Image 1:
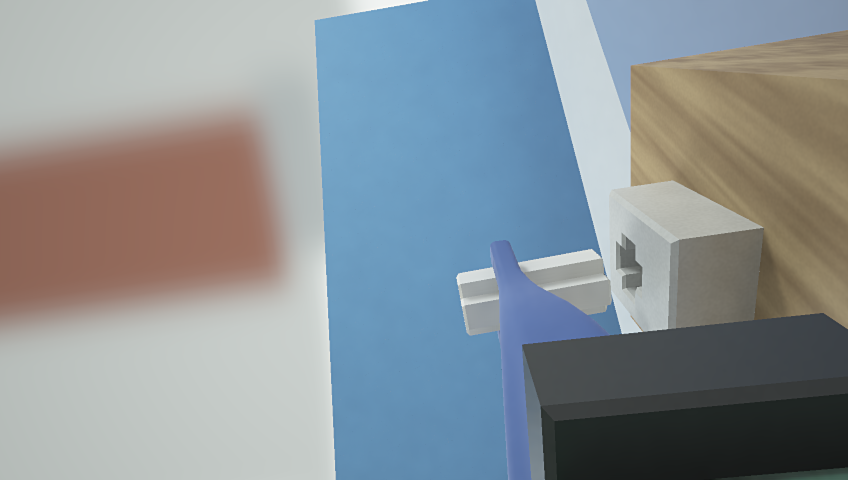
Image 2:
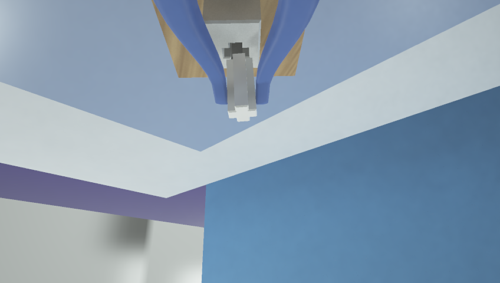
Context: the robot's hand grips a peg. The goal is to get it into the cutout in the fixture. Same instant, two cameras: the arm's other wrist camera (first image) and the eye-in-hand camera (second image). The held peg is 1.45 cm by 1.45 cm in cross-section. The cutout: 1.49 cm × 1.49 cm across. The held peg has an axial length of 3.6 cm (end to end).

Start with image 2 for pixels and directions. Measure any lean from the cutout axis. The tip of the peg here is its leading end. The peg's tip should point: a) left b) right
b
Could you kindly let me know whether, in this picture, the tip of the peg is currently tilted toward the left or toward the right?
The tip is tilted toward the left.
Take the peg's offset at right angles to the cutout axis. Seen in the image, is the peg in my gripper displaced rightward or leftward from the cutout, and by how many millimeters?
Rightward, 1.9 mm
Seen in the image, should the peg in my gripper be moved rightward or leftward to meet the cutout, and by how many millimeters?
Leftward, 1.9 mm
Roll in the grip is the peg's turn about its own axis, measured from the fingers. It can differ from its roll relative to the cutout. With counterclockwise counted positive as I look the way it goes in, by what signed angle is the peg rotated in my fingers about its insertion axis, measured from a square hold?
3°
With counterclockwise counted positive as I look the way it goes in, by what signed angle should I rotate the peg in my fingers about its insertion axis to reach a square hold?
-3°
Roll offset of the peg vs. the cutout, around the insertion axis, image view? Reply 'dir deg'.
ccw 3
